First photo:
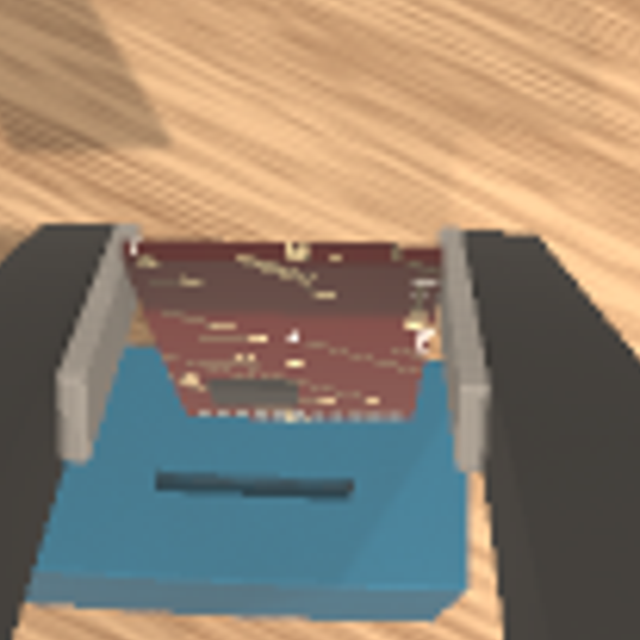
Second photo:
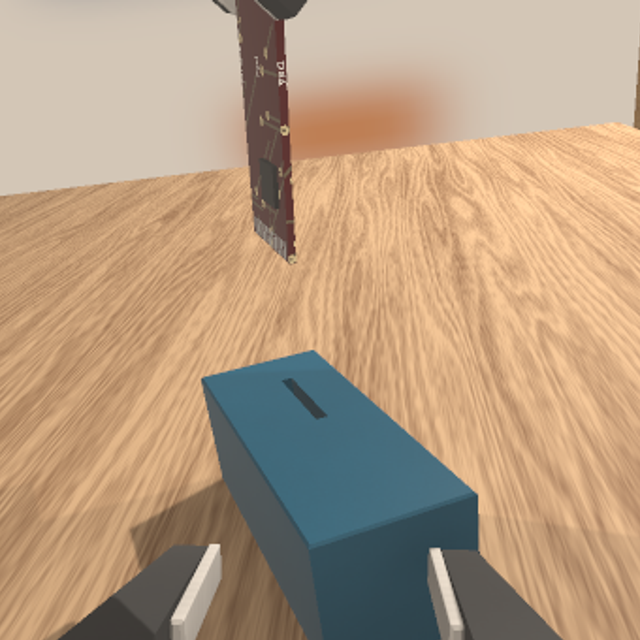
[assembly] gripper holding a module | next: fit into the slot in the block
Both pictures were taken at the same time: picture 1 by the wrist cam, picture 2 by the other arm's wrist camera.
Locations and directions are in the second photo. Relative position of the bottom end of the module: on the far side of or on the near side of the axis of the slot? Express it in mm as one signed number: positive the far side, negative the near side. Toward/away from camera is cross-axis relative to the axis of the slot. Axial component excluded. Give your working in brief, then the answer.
The second photo: bottom at (274, 247), slot at (303, 397)
The first photo: bottom at (299, 412), slot at (254, 485)
Let g be the gap along the axis, d the offset away from the second photo's camera, and s the offset to the right in the second photo
s ≈ -1.3 mm
In the second photo it looks 32.0 mm out along the axis: 0.91 g + 0.41 d = 32.0
In the first photo it looks 2.8 mm across the axis (right is positive): 1.0 d - 0.07 s = 2.8
Solving: g = 33.9 mm, d = 2.7 mm
So: 2.7
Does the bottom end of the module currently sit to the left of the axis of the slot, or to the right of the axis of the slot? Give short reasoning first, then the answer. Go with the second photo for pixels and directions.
Bottom at (274, 247), slot at (303, 397)
Gap along the axis ≈ 33.8 mm
Pushed straight in, it lands at (296, 393)
Its miss has a component of 5.6 px left
Scale that way ≈ 4.34 px/mm
Offset = 5.6 / 4.34 = 1.3 mm
So: left
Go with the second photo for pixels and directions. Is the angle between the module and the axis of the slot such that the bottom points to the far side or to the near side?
far side
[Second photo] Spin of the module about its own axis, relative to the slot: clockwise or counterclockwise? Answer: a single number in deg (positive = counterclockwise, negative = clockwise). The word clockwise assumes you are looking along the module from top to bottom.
0
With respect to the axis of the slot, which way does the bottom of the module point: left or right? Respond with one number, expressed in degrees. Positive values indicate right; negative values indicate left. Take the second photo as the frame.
-5
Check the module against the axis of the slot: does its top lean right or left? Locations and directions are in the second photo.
right
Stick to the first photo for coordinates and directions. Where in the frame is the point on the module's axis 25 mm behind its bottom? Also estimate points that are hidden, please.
(293, 353)
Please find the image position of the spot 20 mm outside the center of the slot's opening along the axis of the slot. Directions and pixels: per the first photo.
(263, 447)
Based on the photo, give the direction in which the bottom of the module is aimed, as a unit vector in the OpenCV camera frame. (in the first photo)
[0.02, 0.44, 0.90]
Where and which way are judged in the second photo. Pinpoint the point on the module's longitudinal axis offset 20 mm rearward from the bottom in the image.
(267, 145)
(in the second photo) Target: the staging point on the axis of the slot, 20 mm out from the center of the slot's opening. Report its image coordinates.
(290, 313)
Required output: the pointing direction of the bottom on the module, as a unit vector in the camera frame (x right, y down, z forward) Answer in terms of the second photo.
[0.03, 0.83, 0.55]
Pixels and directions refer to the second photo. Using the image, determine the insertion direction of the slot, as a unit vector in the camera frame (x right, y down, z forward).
[0.12, 0.87, 0.48]
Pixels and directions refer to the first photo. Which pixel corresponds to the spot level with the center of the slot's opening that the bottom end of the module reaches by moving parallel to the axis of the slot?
(277, 482)
